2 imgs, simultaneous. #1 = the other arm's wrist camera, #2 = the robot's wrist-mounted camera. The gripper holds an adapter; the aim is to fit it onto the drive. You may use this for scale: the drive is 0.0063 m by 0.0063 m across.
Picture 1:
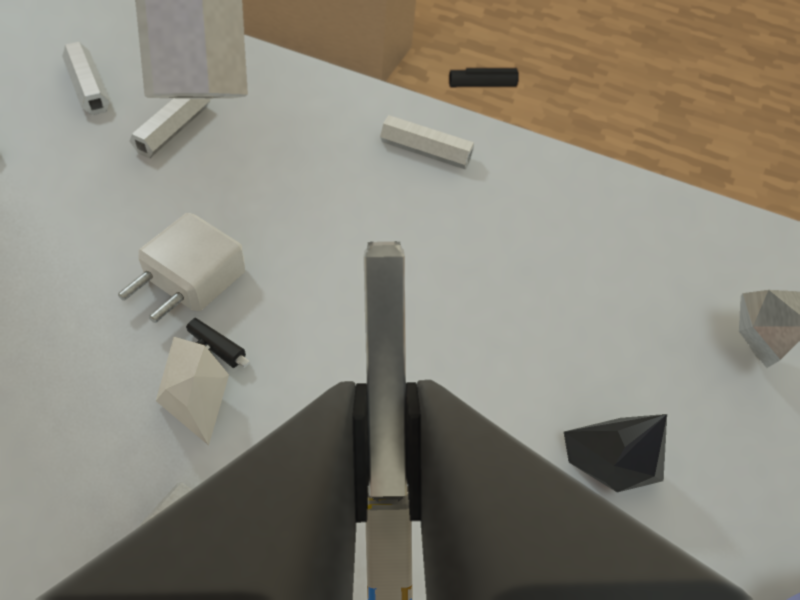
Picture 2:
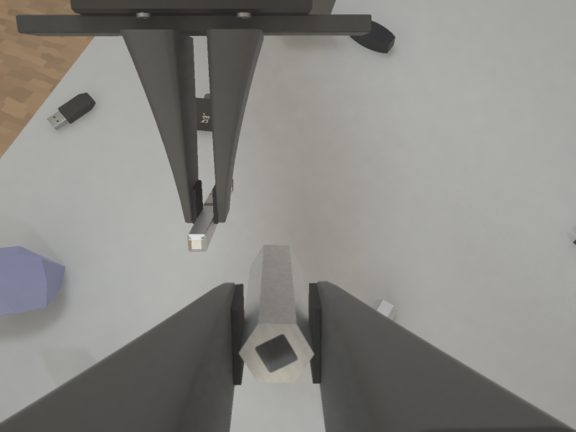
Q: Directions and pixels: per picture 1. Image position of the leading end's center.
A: x=196, y=97
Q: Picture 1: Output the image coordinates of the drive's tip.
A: x=383, y=243
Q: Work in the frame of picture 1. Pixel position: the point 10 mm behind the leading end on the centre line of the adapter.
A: x=190, y=24
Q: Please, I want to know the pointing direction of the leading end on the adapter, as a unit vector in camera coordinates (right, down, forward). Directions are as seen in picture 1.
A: [0.01, 0.97, 0.25]
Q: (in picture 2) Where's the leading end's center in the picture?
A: x=276, y=265
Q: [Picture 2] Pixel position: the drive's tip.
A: x=196, y=244
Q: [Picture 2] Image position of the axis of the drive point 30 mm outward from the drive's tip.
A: x=180, y=278
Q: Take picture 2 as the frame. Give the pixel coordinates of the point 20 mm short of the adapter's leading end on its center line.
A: x=276, y=293
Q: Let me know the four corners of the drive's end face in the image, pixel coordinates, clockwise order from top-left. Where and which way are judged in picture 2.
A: x=188, y=237, x=203, y=237, x=204, y=251, x=189, y=251
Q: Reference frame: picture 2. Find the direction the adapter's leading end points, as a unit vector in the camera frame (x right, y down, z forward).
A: [-0.03, -0.26, 0.97]
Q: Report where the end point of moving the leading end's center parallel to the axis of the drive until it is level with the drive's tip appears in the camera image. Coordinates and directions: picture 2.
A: x=276, y=242
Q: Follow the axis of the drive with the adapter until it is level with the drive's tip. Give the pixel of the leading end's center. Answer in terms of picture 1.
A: x=208, y=246
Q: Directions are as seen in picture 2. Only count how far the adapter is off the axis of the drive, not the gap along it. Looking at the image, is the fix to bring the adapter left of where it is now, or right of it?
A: The fix is to bring it left.
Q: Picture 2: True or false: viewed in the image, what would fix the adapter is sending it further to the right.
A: False
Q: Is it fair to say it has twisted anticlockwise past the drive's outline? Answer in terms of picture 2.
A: Yes
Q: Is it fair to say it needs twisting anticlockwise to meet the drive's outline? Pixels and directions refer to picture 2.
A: No
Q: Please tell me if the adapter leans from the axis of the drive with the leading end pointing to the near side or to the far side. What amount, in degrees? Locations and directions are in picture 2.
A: 0.0°
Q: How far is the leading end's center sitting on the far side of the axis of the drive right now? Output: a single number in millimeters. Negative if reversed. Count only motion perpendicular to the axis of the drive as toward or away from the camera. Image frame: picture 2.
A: -7.3
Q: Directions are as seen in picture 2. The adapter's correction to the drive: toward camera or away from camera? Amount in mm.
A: Away from camera, 7.3 mm.
